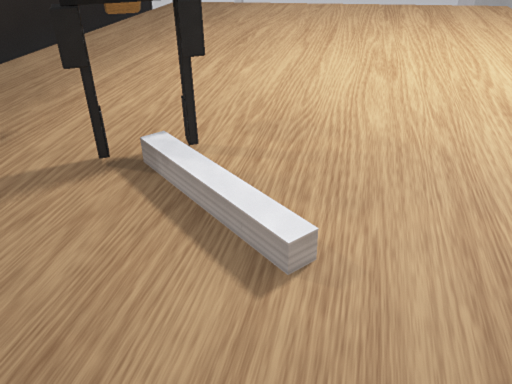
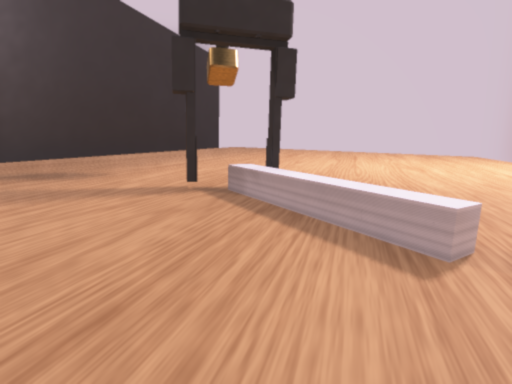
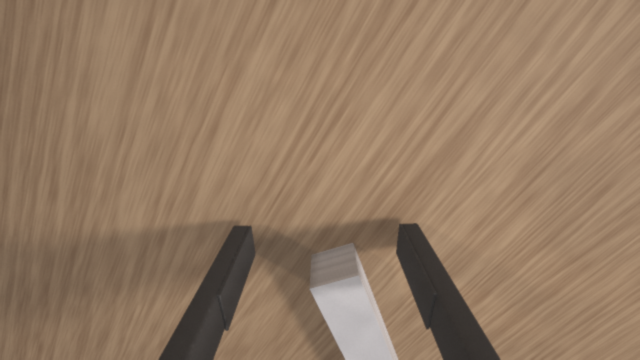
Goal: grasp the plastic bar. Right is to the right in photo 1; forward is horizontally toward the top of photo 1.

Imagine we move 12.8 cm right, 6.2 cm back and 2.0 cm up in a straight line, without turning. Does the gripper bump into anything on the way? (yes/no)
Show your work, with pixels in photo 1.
Path of the gripper's tip: [149, 147] to [306, 155]
Height above the table: 0.6 cm to 2.6 cm
After 4.0 cm, a finger hits the plastic bar at [143, 139].
Answer: yes
